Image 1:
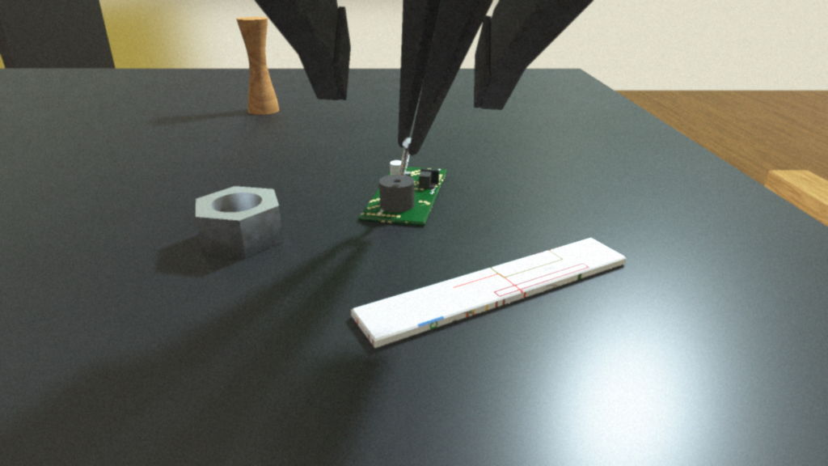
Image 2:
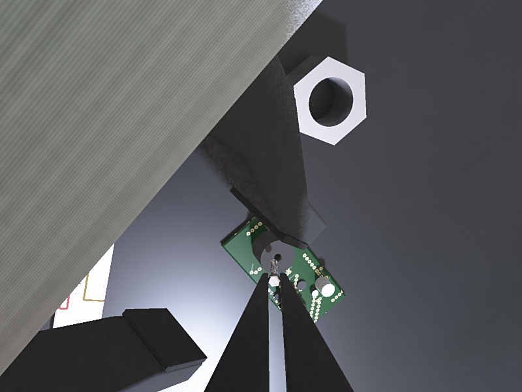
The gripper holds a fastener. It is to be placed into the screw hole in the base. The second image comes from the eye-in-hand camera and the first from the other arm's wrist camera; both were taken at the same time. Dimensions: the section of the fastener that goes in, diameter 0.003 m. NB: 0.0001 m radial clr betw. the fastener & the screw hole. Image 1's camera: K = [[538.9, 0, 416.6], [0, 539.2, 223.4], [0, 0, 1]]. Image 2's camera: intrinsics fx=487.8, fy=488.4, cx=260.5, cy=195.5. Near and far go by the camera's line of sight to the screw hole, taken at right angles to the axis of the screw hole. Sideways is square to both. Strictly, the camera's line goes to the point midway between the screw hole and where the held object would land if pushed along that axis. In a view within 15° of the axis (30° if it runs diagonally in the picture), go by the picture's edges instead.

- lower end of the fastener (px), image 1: [401, 174]
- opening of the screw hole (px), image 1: [396, 180]
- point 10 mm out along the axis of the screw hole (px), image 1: [396, 160]
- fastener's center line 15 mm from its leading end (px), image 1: [407, 147]
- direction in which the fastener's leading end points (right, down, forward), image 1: [-0.20, 0.73, 0.65]
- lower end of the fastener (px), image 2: [273, 262]
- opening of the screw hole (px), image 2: [278, 257]
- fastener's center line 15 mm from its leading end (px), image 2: [274, 277]
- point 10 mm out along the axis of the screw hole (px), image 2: [286, 266]
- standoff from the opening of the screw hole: 4.4 mm
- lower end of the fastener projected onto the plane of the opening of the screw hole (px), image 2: [270, 258]
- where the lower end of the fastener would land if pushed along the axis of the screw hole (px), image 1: [401, 183]
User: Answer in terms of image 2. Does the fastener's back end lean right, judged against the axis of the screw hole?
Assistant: no
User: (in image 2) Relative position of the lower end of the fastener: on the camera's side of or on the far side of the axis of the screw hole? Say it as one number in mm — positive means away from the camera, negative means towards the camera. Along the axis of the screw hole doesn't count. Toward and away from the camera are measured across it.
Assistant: -2.4
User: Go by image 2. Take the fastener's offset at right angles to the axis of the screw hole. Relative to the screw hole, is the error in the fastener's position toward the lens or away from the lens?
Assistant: Toward the lens
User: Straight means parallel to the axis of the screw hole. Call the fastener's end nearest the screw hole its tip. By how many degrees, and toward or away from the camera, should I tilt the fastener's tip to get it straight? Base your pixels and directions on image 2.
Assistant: 13 degrees, toward the camera.
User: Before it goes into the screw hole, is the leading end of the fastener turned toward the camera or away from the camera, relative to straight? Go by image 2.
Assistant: away
